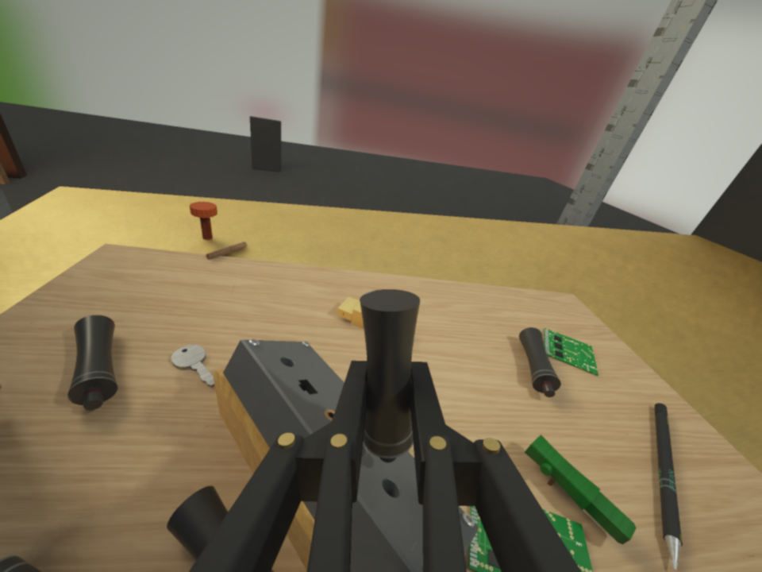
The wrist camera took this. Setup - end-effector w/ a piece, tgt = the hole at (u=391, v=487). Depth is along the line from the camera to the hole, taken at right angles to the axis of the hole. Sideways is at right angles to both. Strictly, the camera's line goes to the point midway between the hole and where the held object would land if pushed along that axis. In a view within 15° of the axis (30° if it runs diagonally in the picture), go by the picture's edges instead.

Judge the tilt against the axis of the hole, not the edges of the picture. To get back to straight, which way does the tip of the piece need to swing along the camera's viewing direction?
Toward the camera
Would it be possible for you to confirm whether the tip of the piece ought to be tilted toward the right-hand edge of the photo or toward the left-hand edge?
It ought to be tilted toward the left-hand edge.
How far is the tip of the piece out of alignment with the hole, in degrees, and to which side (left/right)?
22 degrees, right
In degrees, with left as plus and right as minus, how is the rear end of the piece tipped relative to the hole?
+22°
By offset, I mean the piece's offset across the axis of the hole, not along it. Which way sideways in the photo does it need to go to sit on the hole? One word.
right
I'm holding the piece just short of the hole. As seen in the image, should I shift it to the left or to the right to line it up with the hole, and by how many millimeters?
To the right, 8.9 mm
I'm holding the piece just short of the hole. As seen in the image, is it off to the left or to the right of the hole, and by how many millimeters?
To the left, 8.9 mm
